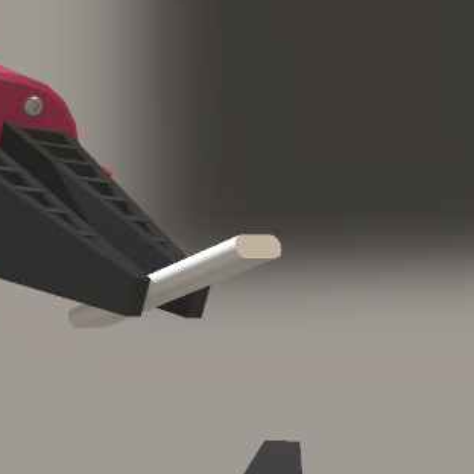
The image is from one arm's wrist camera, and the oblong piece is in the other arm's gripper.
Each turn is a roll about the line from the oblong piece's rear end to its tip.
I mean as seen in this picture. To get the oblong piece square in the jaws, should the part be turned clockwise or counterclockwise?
clockwise

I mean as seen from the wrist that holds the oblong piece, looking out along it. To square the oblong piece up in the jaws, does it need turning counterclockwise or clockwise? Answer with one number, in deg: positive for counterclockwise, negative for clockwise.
4
